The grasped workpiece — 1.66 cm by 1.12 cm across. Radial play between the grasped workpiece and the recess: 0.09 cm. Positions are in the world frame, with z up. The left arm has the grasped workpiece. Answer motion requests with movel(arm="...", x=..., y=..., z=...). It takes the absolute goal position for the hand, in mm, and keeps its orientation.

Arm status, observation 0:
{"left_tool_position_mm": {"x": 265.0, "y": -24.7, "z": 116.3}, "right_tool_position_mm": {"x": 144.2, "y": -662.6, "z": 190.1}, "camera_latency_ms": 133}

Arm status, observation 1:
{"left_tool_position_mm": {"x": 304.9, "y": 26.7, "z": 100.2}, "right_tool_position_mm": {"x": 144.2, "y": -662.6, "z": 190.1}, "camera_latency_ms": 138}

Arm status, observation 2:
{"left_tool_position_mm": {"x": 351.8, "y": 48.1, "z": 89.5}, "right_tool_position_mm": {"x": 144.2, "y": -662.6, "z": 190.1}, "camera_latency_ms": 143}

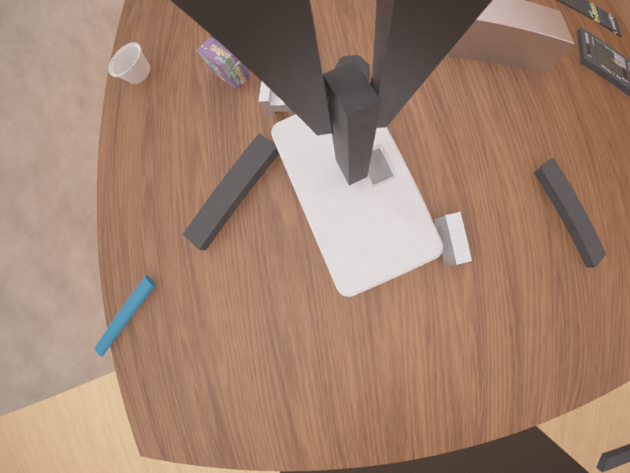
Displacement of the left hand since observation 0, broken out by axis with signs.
{"x": 86.8, "y": 72.8, "z": -26.8}
